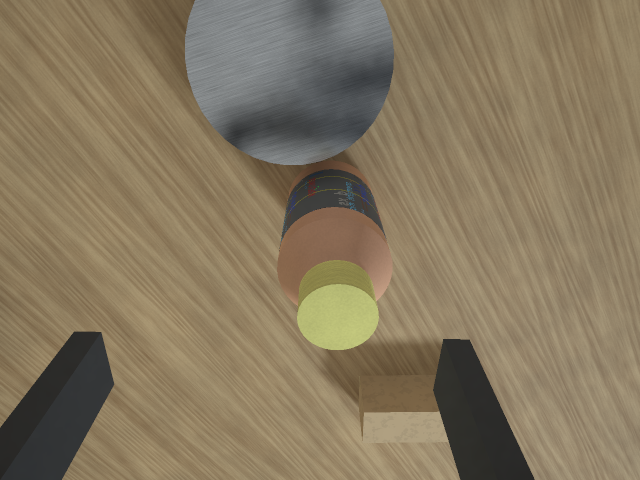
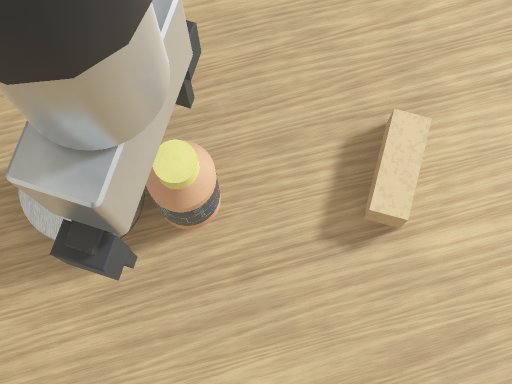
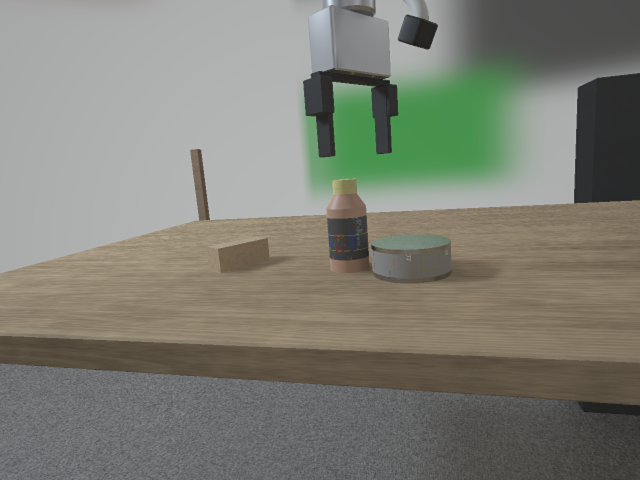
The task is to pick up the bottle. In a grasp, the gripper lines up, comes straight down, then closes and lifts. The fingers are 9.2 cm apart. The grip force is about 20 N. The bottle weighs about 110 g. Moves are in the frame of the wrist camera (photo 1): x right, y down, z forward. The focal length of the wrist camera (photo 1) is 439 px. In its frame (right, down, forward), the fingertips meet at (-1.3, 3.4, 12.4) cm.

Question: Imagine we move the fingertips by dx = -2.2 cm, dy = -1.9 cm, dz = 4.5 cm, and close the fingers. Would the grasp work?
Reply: No
